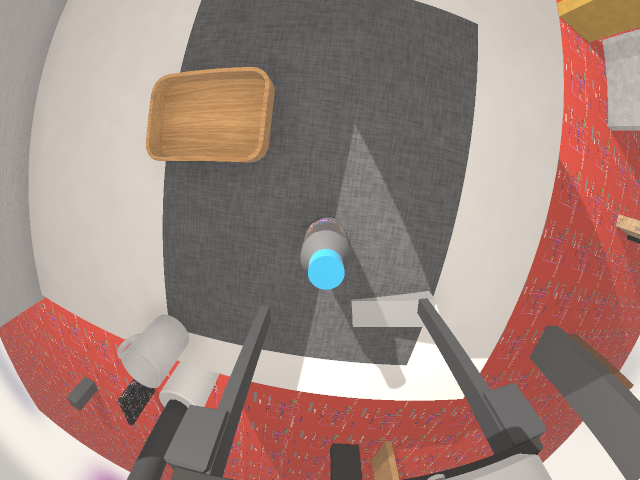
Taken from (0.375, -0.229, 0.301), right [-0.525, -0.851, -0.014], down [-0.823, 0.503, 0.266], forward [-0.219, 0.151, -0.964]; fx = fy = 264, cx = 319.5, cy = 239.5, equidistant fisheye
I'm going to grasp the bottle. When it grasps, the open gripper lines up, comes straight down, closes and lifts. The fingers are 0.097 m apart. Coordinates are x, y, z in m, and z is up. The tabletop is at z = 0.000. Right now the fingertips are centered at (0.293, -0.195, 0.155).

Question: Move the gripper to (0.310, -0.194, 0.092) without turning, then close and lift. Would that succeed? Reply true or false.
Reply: true

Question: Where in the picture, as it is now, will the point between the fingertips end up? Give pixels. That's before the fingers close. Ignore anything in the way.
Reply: (328, 258)

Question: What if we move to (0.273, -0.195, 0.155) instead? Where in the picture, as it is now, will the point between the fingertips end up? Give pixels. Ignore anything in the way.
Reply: (359, 332)

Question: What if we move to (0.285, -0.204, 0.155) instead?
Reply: (363, 313)
